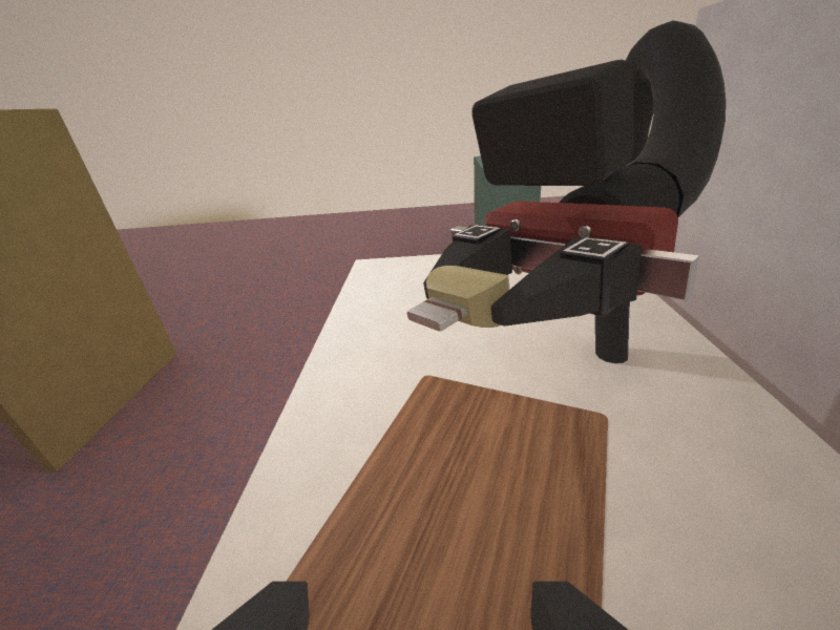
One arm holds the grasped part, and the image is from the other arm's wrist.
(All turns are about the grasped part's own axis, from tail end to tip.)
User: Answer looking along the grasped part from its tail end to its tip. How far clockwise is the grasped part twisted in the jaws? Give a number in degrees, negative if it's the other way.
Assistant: 1
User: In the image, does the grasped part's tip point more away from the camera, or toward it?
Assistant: toward
